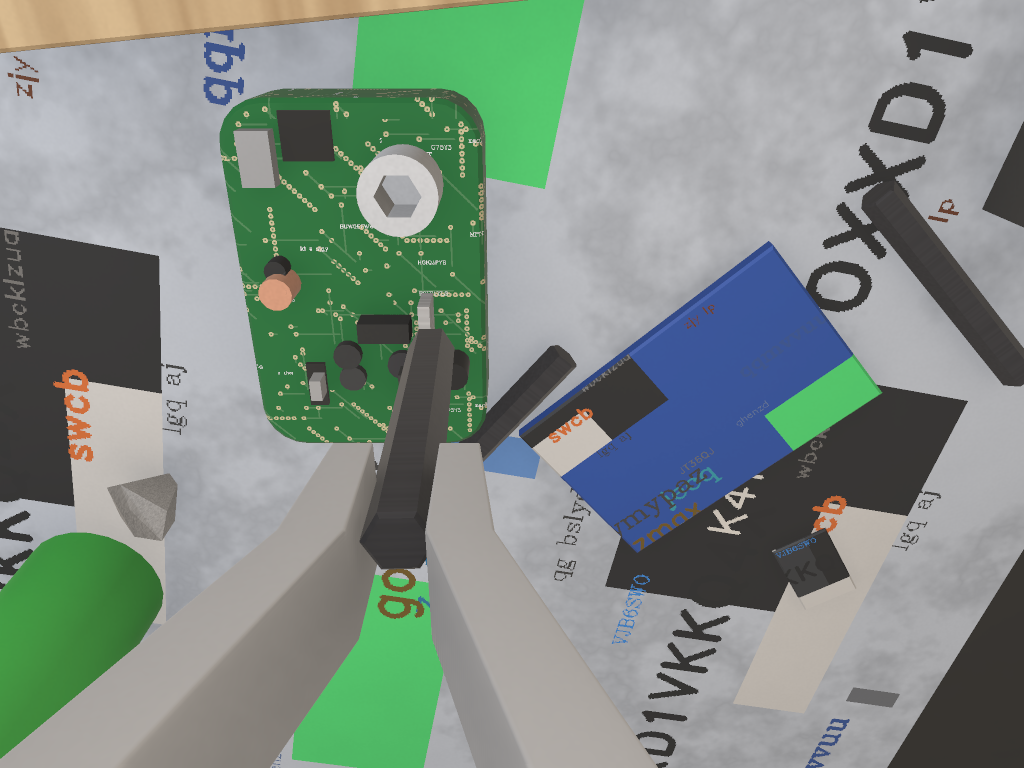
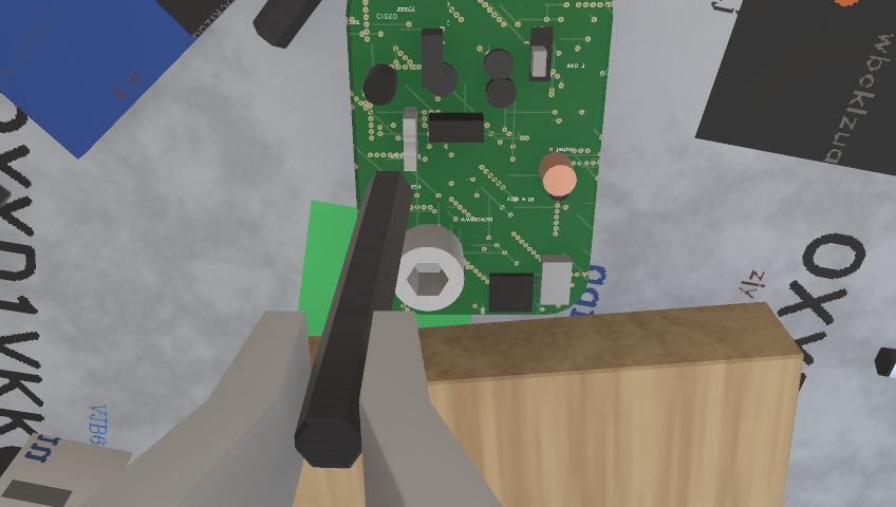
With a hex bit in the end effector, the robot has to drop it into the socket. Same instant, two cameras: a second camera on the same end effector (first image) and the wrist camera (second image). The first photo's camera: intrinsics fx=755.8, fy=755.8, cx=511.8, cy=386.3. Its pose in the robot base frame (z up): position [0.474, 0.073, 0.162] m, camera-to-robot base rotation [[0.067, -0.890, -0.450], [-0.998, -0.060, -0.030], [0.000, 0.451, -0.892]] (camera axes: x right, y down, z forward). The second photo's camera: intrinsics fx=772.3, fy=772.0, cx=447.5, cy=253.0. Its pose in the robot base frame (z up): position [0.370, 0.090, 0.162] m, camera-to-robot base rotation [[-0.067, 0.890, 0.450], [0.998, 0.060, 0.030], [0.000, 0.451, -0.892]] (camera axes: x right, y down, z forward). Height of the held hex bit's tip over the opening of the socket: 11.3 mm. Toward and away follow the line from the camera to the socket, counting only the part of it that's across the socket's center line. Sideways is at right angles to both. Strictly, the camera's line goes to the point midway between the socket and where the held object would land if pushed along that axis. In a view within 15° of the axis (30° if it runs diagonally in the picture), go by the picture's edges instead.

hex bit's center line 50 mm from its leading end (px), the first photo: x=406, y=492

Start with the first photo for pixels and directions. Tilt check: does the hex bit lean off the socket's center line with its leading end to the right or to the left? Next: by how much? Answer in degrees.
left, 1°
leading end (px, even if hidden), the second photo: x=389, y=188
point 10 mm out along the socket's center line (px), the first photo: x=389, y=210
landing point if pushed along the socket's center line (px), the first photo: x=437, y=322
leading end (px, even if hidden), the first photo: x=431, y=347

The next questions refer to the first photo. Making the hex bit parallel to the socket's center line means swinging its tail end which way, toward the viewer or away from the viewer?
away
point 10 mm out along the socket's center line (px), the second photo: x=426, y=305
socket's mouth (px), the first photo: x=397, y=196
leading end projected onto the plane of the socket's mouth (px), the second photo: x=393, y=165
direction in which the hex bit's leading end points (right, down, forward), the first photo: [-0.04, -0.38, 0.92]

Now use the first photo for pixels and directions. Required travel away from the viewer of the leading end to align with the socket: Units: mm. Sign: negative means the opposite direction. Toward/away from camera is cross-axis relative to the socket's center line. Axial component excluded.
-19.8
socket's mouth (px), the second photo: x=427, y=279

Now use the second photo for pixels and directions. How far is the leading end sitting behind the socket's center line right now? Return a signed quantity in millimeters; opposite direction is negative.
-23.0

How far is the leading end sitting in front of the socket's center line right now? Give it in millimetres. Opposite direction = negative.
23.0

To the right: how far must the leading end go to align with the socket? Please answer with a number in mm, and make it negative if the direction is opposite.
8.5
